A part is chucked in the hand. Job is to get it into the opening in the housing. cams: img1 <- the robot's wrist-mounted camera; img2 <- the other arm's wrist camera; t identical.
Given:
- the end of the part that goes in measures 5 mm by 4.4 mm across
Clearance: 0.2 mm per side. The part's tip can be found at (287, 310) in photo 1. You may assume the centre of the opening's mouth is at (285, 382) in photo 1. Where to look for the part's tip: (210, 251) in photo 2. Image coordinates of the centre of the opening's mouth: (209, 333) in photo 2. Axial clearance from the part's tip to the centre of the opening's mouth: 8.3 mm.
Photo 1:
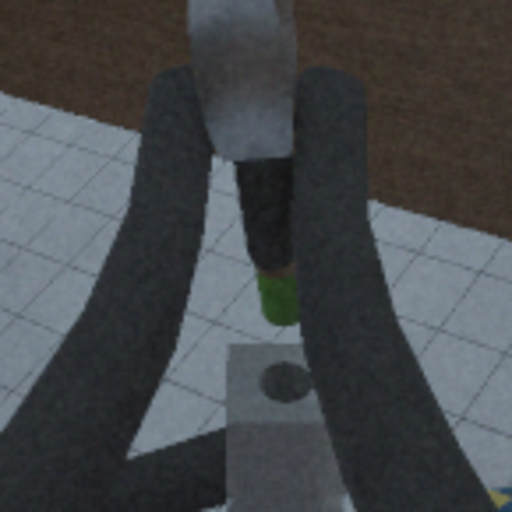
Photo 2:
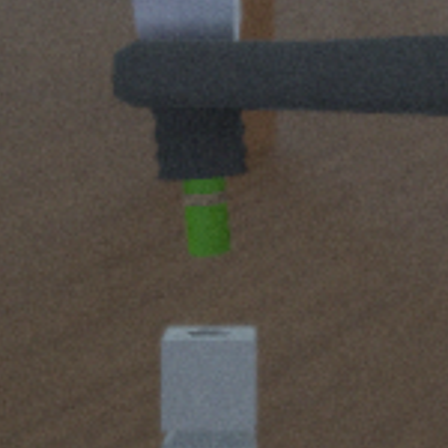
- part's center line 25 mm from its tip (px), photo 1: (248, 63)
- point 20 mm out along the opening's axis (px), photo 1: (288, 204)
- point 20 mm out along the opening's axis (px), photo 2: (210, 137)
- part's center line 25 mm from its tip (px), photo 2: (188, 7)
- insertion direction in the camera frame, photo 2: [0.00, 1.00, -0.02]
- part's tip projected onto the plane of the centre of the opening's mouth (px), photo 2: (209, 333)
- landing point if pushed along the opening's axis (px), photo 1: (285, 382)

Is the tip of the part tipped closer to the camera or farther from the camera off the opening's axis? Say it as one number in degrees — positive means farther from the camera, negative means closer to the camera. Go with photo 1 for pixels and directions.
-4.4

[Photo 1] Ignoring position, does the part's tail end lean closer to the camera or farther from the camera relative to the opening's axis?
farther

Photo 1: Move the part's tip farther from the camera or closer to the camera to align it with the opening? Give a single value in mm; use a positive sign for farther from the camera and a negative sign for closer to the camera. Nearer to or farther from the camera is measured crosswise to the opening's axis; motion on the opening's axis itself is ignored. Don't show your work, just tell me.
0.0

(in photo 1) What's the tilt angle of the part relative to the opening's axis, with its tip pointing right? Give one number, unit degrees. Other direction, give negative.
8.1

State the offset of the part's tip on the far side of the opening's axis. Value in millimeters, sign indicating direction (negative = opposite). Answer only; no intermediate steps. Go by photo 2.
0.0

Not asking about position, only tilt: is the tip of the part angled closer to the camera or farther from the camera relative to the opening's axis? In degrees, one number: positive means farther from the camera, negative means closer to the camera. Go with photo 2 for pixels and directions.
7.7
